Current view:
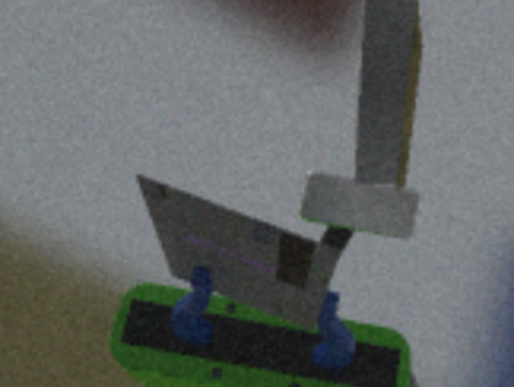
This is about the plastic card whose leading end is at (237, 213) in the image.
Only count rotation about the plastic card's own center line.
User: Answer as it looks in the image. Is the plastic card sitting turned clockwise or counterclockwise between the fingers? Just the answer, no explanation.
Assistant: Clockwise

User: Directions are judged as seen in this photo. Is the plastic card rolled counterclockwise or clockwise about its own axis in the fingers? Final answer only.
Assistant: Clockwise

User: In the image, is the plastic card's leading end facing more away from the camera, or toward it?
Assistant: Toward
